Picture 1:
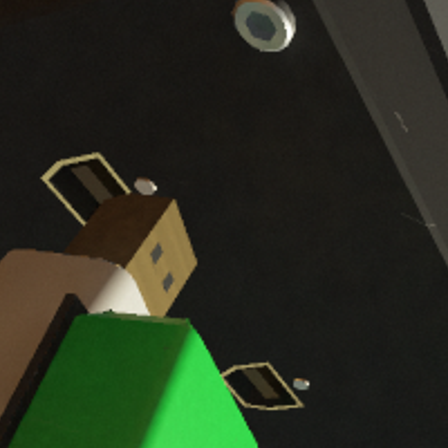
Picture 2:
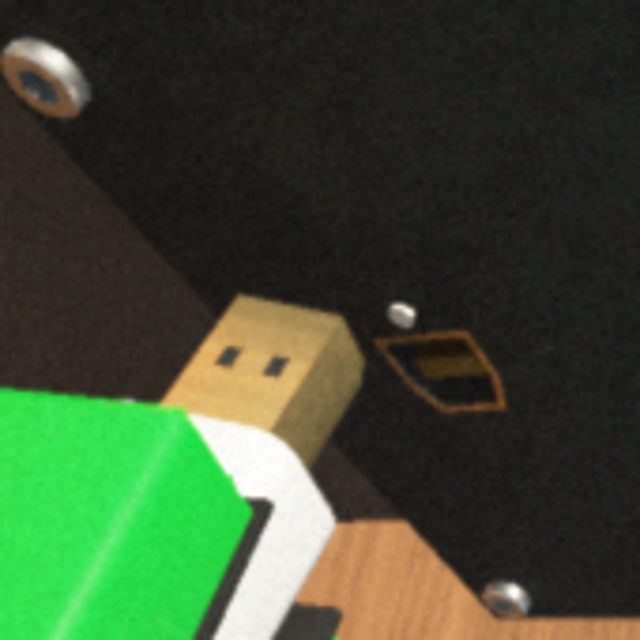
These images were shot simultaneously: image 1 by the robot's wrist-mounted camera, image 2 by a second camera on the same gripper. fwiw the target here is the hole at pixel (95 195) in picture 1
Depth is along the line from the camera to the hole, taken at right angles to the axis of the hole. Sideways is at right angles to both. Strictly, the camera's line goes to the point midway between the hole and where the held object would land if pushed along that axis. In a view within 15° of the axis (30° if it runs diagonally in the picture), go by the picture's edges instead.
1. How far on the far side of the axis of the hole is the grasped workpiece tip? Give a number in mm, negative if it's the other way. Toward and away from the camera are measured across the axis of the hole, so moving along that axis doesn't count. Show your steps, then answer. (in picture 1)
Picture 1: leading end at [151, 225], hole at [95, 195]
Picture 2: leading end at [311, 339], hole at [447, 373]
Let g be the gap along the axis, d the offset away from picture 1's camera, and s the offset to the right in picture 1
s ≈ 5.8 mm
In picture 1 it looks -0.3 mm out along the axis: 0.76 g + 0.65 d - 0.02 s = -0.3
In picture 2 it looks -9.4 mm across the axis (right is positive): 0.99 d + 0.14 s = -9.4
Solving: g = 8.6 mm, d = -10.3 mm
=> -10.3
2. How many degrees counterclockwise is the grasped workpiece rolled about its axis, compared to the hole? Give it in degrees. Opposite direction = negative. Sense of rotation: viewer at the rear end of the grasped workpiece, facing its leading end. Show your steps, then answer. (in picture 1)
Across its leading end, its midline runs from [115, 221] to [187, 230]
Matched to the hole, that would run from [121, 230] to [182, 220]
So it's rolled about 19° clockwise
=> -19
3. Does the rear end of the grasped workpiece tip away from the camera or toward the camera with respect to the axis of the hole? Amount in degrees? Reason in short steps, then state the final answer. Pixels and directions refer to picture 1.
If it were straight, the grasped workpiece would be seen about 50° from end-on
It's seen about 49° from end-on
Its rear end leans 50 - 49 = 1° toward the camera, so its leading end points away from the camera
=> 1° toward
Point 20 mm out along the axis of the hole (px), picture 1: [5, 329]
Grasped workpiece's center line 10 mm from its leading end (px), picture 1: [103, 293]
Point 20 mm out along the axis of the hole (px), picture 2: [349, 559]
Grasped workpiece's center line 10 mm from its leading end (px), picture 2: [244, 442]
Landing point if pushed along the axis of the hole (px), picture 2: [359, 264]
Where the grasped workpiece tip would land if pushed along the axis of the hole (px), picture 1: [182, 172]
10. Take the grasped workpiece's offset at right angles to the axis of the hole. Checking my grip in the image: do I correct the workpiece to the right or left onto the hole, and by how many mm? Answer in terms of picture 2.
Right, 9.8 mm
